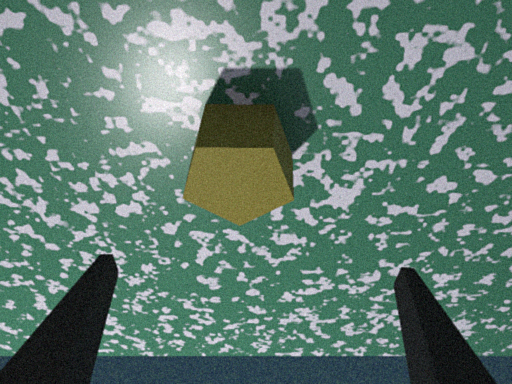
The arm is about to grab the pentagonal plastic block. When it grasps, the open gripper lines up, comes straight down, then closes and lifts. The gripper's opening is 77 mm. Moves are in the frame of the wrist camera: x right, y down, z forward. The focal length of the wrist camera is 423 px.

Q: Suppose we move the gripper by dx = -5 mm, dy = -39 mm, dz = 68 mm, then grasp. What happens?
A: It's held firmly, and lifts cleanly.
